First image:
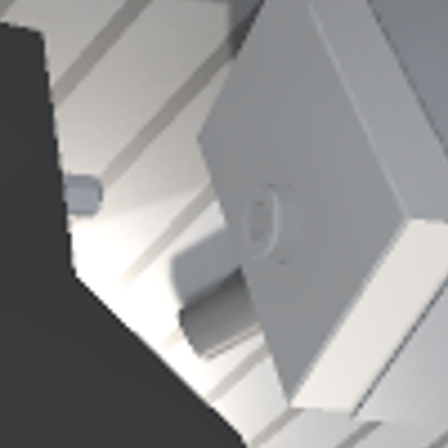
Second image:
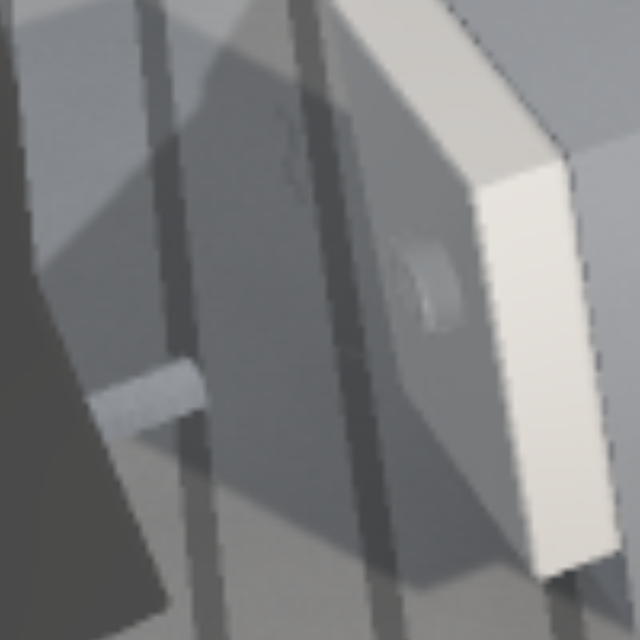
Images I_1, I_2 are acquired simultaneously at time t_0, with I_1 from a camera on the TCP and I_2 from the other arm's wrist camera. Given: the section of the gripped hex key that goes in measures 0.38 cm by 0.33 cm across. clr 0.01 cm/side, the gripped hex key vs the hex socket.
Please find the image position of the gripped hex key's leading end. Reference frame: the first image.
(96, 197)
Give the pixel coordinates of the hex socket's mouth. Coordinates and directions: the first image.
(257, 221)
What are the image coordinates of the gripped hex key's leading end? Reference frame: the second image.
(198, 379)
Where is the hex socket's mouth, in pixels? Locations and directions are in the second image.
(406, 289)
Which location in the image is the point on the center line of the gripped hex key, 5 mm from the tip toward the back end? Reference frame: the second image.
(127, 406)
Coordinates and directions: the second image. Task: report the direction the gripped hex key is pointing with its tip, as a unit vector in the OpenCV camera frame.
[0.86, -0.40, 0.33]
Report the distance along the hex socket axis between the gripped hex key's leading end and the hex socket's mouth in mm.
15 mm
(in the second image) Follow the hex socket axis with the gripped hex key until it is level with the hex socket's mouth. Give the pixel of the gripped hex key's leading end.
(410, 304)
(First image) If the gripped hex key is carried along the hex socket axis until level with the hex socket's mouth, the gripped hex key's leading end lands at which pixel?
(253, 215)
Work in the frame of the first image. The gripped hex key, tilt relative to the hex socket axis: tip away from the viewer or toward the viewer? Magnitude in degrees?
Hard to tell from this view: probably between 20° toward and 8° away. A closer look or another angle would help.
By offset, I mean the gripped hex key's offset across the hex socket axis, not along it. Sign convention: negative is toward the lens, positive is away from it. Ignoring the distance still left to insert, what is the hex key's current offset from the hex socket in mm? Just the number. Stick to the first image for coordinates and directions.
1
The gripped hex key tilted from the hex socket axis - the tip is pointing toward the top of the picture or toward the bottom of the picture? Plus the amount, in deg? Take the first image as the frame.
Unclear from this view: somewhere between 21° up and 6° down. A closer look or another angle would help.
